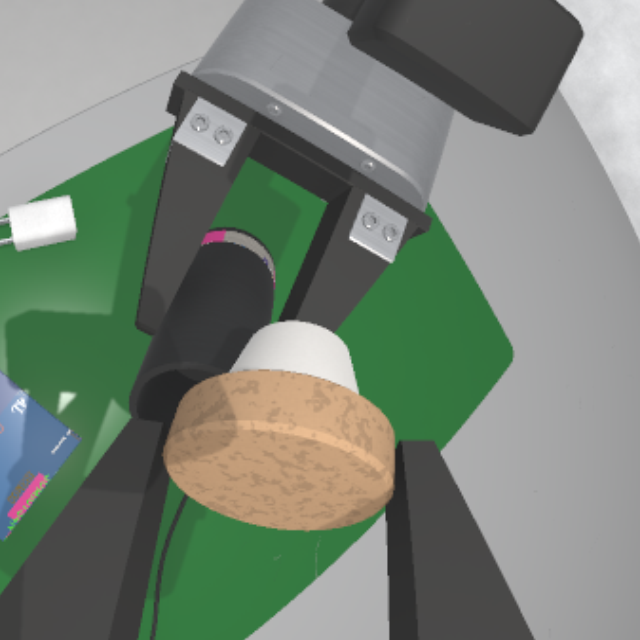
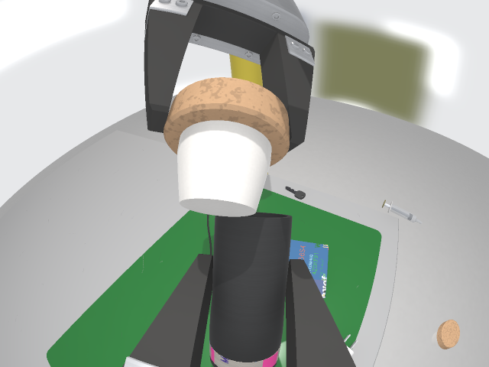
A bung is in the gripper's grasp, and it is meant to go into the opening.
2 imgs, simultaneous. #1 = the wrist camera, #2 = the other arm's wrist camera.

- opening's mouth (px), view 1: [194, 415]
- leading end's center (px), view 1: [298, 357]
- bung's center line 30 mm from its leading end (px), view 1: [276, 479]
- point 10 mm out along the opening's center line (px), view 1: [188, 444]
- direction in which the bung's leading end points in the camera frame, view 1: [0.16, -0.58, 0.80]
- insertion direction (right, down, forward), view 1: [0.02, -0.39, 0.92]
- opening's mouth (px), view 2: [253, 214]
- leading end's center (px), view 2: [217, 209]
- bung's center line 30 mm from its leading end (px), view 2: [228, 124]
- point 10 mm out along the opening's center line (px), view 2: [255, 191]
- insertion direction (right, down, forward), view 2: [-0.05, 1.00, -0.08]
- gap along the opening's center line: 0.30 cm
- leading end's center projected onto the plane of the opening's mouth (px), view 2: [217, 219]
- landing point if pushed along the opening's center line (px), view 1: [298, 349]
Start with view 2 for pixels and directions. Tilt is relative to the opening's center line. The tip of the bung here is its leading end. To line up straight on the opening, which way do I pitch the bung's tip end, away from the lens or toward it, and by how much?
Away from the lens, 15.1°
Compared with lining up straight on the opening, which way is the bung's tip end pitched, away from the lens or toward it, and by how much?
Toward the lens, 15.1°
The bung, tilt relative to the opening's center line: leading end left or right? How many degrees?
left, 1.6 deg
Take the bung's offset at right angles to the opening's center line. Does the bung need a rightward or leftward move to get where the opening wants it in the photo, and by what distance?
Rightward, 12.8 mm
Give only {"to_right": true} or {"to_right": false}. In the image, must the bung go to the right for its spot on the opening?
{"to_right": true}
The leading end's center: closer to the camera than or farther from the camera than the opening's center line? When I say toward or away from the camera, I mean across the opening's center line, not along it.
closer
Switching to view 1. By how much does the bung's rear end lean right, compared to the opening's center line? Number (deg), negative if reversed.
-6.7
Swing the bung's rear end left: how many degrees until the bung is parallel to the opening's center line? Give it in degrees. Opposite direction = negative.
-6.7
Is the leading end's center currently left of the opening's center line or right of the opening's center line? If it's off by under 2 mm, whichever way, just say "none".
right
